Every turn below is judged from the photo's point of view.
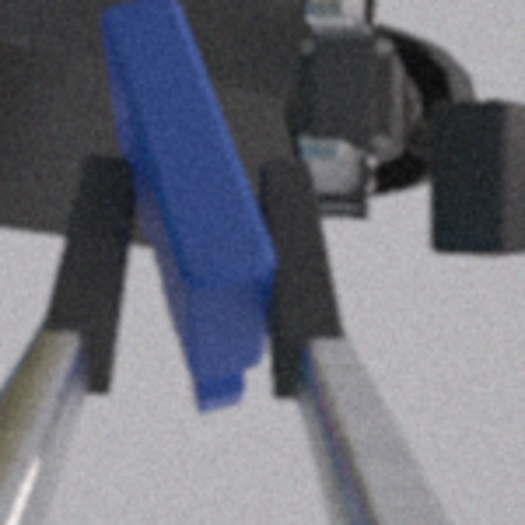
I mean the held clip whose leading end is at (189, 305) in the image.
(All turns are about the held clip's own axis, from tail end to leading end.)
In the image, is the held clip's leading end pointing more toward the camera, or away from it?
away
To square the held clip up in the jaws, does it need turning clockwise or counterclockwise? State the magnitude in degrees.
clockwise, 17°
